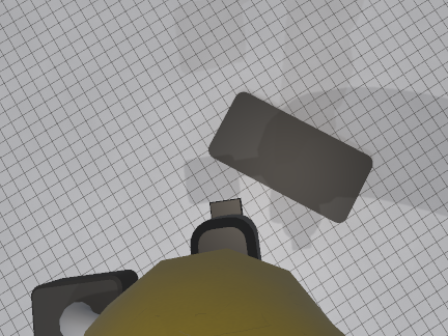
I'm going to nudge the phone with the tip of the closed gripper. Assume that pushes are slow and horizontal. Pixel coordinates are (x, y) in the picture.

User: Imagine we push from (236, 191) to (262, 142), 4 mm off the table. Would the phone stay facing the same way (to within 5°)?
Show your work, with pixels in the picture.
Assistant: In the picture, it goes mostly up.
The center of mass is at (290, 156).
The push's line passes left of the center of mass.
Pushing up, left of the center of mass, turns it clockwise.
Answer: No
